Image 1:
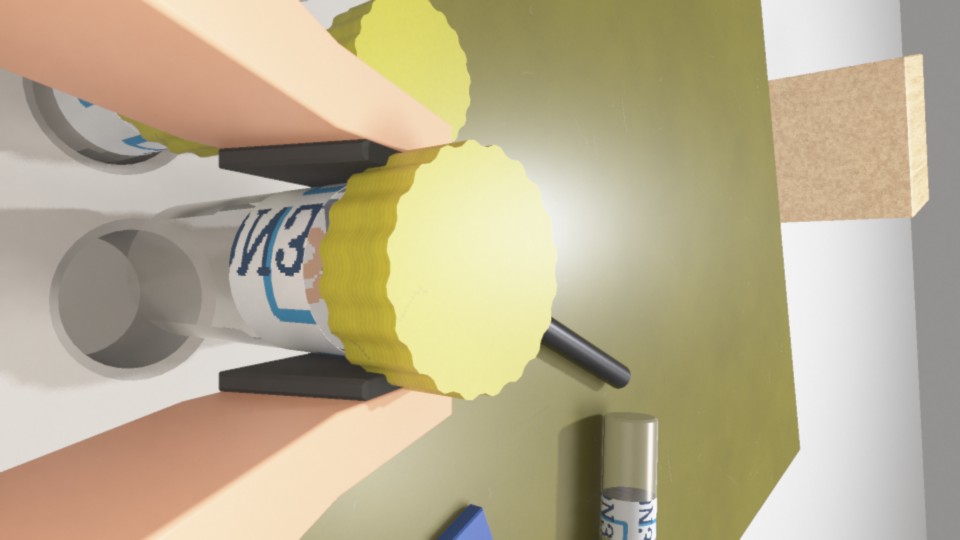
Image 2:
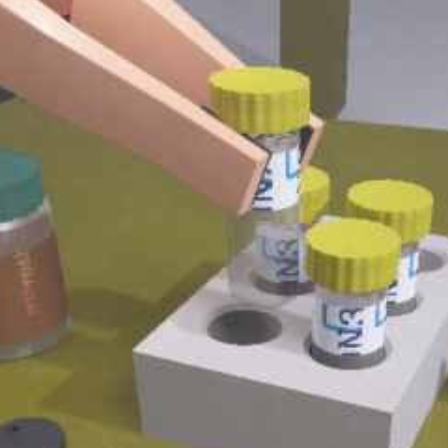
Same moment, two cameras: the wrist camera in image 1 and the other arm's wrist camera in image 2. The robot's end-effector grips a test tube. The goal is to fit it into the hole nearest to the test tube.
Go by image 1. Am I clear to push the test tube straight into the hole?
No. Move the test tube 5.3 mm down in the image and 4.2 mm toward the camera. Then push it straight in.
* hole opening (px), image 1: (140, 299)
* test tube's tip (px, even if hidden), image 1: (191, 270)
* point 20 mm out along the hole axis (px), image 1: (194, 302)
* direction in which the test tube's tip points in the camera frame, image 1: [-0.75, 0.00, 0.66]
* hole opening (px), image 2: (245, 323)
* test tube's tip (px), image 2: (264, 292)
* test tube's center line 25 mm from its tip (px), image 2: (262, 219)
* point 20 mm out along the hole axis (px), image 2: (242, 267)
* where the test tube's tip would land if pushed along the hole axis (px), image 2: (264, 319)
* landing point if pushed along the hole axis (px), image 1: (165, 270)
